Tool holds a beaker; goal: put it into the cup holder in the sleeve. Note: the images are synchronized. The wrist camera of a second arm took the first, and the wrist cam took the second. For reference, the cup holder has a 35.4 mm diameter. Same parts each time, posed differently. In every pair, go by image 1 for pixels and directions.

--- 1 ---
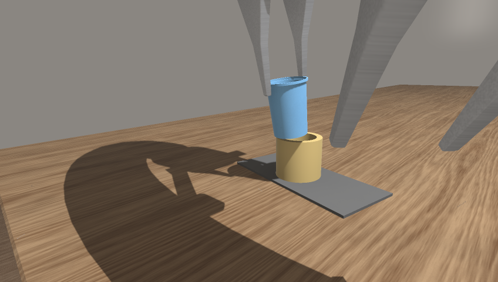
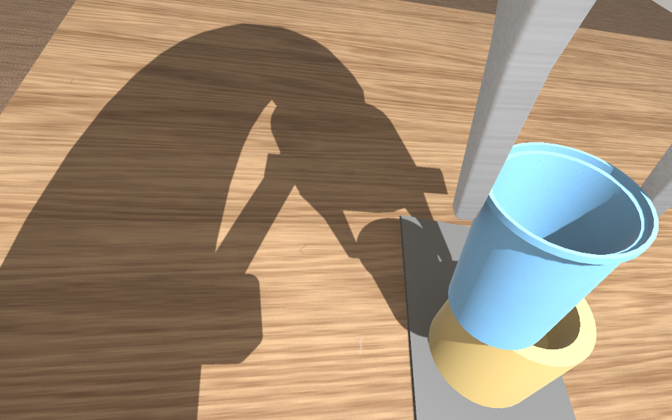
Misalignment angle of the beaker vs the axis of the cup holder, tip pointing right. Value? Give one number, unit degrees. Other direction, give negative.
6
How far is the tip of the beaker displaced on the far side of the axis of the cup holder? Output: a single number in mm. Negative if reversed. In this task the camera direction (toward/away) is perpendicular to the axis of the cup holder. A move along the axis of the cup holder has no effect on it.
-18.9
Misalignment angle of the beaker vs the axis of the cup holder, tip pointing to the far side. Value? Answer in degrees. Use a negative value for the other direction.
6

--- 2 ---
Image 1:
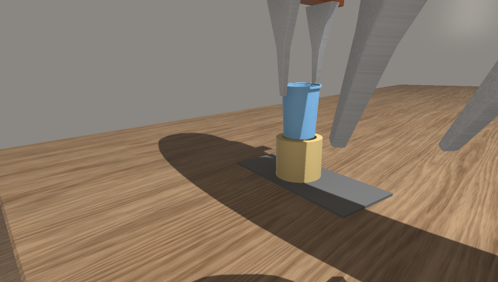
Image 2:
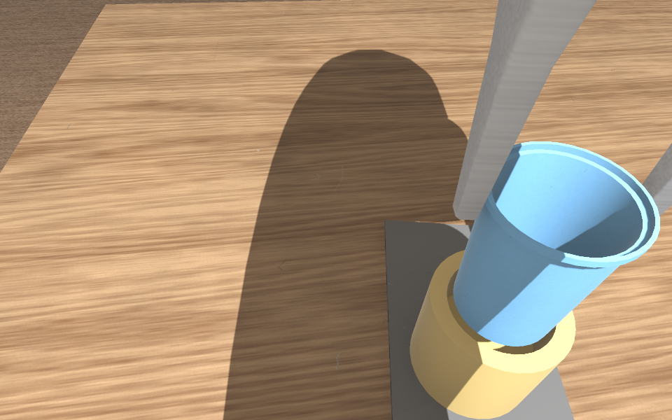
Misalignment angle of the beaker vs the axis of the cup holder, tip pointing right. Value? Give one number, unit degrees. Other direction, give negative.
-1
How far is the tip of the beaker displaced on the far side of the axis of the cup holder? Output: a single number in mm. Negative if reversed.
0.1
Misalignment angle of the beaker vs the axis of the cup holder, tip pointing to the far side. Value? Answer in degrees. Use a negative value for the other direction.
3

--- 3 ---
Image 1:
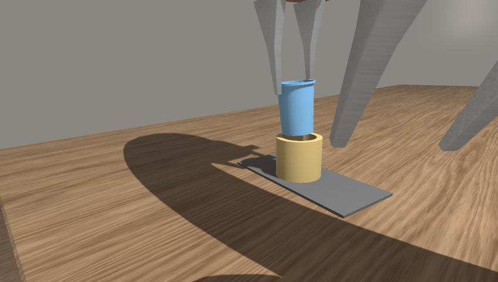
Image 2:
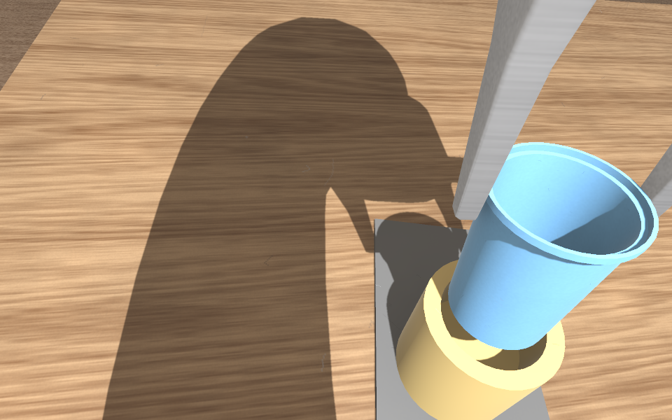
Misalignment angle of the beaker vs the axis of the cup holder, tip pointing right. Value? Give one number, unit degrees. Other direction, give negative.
4
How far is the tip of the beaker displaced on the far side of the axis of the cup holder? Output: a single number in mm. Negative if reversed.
1.6
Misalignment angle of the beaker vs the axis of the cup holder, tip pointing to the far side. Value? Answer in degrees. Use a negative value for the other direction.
1

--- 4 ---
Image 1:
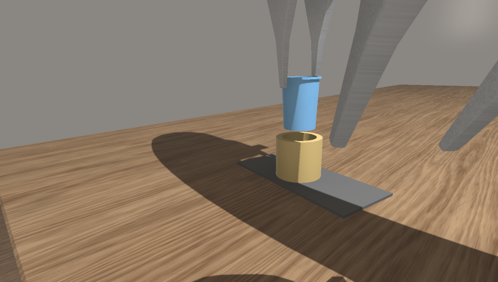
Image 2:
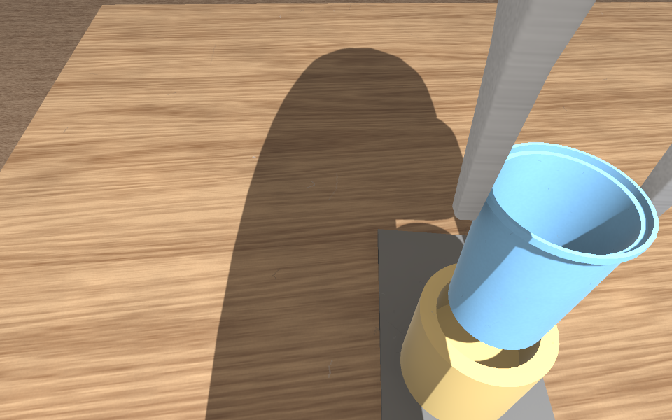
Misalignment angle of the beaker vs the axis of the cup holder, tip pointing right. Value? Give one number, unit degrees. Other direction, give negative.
0
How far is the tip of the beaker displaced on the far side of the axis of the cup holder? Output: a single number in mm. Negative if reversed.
0.0
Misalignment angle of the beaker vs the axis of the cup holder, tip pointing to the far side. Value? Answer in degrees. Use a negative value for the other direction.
0

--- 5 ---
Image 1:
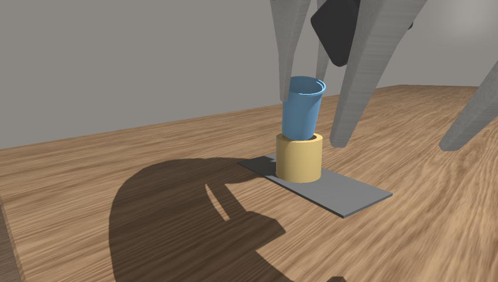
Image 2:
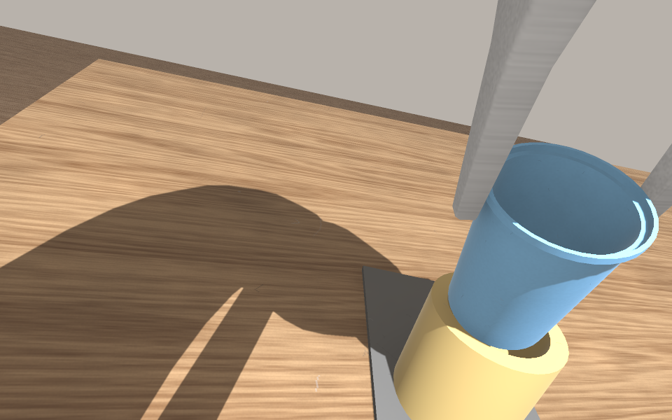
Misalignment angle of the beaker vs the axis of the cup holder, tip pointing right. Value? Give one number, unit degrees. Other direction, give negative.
-5
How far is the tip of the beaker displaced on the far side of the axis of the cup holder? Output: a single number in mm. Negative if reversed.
-4.1
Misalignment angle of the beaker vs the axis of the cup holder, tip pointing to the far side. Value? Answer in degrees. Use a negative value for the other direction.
21

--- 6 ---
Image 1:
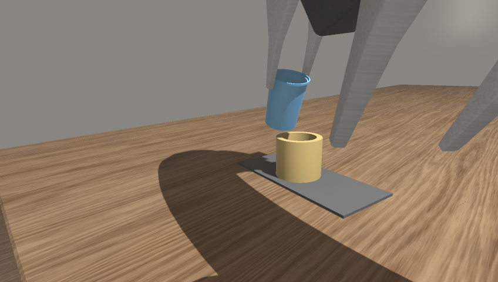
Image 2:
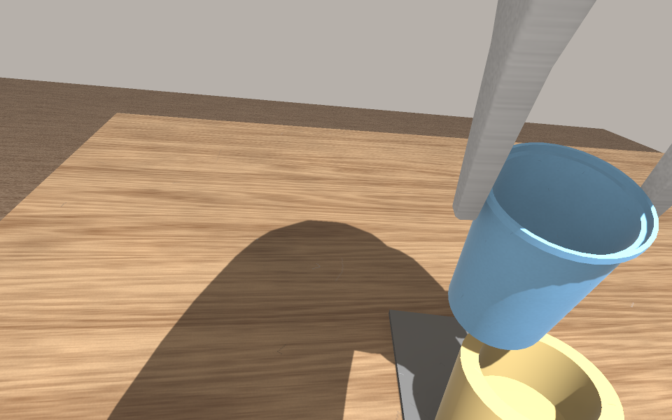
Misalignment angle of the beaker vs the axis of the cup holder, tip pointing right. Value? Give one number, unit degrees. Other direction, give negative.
-10
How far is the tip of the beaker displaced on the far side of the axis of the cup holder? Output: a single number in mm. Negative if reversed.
4.8
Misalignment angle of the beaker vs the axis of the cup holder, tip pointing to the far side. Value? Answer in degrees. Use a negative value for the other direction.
17
